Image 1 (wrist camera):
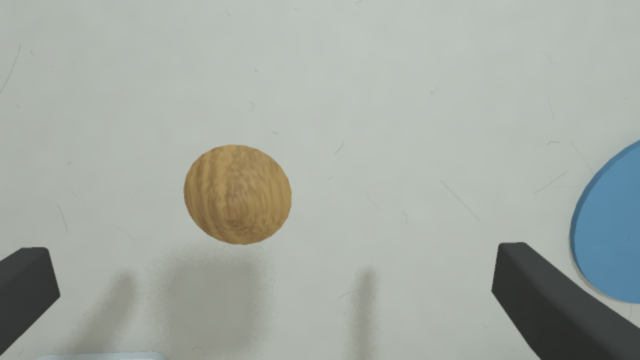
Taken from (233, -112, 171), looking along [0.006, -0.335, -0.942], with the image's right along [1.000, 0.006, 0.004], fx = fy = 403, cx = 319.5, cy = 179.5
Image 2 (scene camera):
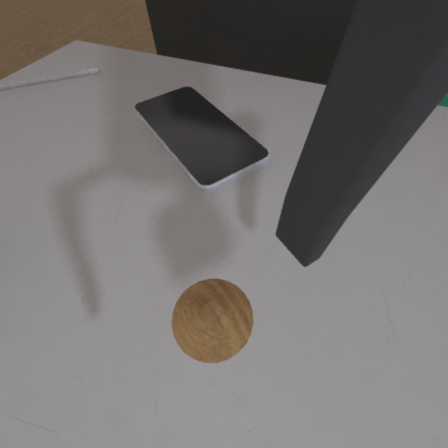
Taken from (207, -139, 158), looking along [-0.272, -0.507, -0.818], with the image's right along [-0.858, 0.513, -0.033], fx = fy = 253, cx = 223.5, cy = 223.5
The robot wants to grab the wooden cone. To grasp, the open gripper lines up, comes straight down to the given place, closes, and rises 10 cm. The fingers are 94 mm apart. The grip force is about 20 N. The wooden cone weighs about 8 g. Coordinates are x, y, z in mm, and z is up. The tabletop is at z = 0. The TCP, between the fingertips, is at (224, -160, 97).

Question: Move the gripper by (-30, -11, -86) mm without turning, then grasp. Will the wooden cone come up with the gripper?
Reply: No.

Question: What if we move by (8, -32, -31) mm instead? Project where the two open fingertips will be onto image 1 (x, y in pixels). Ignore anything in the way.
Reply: (162, 308) and (463, 305)

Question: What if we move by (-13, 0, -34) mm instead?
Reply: (83, 209) and (404, 206)
